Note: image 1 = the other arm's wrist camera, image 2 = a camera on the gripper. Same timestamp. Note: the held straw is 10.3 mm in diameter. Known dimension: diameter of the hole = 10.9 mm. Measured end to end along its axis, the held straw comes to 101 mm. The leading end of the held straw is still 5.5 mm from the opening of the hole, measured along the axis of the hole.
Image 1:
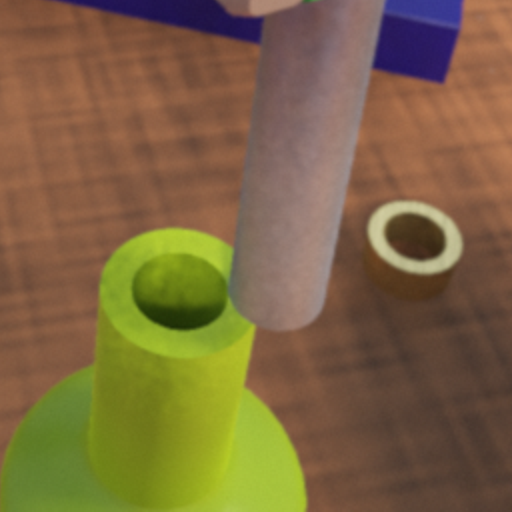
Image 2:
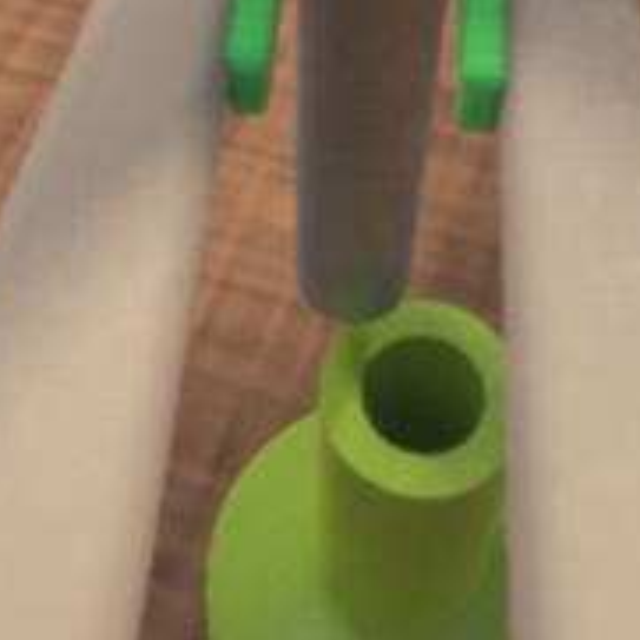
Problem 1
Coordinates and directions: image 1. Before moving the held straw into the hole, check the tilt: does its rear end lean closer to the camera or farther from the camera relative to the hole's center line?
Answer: Farther

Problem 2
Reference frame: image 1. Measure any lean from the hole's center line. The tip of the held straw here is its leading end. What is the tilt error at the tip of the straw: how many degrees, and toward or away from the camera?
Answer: 2° toward the camera

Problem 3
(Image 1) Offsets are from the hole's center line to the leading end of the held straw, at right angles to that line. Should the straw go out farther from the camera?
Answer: Yes

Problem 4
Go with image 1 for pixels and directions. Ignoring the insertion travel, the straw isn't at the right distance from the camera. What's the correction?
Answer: Move it farther from the camera.

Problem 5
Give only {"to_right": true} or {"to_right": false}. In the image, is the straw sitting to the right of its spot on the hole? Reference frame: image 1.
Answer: {"to_right": true}

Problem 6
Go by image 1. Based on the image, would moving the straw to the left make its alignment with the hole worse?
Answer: No
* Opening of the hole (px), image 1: (180, 290)
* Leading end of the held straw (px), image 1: (275, 292)
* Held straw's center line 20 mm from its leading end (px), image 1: (298, 157)
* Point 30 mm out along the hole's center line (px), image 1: (206, 95)
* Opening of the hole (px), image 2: (422, 393)
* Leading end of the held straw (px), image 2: (353, 270)
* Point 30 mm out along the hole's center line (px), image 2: (455, 190)
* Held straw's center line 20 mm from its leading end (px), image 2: (362, 139)
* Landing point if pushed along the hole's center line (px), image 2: (350, 303)
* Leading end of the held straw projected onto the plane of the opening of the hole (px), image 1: (269, 324)
